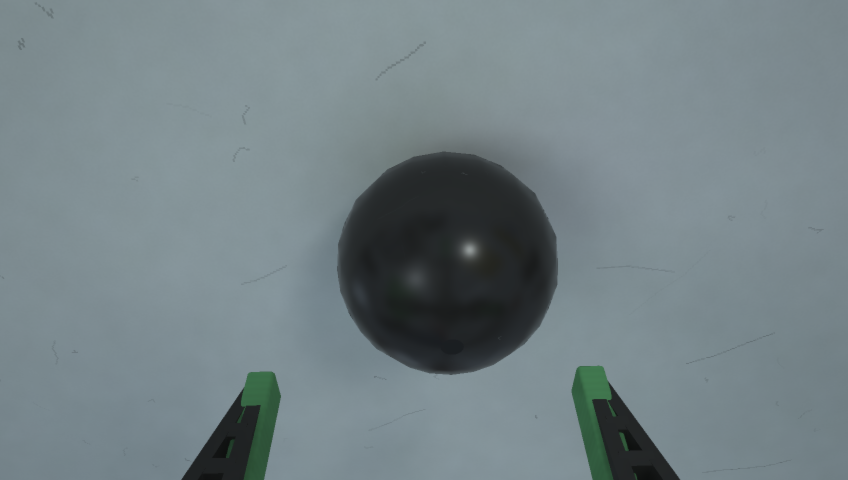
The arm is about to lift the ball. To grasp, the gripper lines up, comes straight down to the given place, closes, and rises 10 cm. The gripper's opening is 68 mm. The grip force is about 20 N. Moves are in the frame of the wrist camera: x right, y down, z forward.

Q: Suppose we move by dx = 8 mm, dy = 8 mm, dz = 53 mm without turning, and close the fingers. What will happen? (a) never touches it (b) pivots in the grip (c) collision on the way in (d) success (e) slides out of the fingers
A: a
